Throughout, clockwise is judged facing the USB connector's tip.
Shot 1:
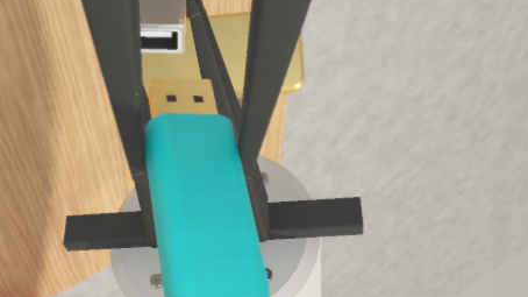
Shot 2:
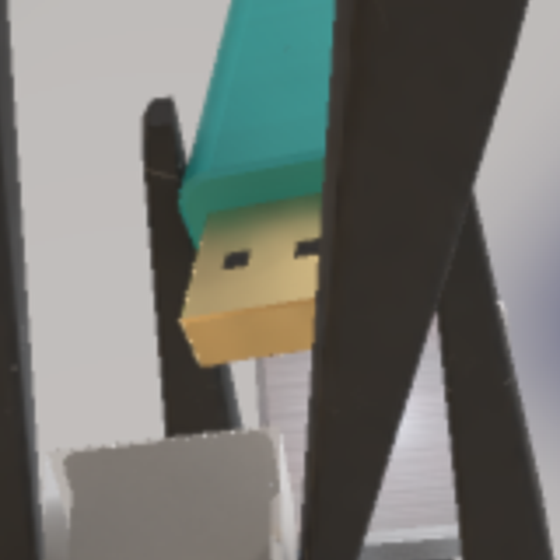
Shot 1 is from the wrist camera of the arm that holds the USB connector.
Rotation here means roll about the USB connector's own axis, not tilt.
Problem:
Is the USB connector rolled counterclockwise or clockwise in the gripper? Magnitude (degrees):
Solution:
Counterclockwise, 9.8°

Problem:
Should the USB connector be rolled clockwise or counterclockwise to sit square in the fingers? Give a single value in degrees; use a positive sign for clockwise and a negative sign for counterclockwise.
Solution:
9.8
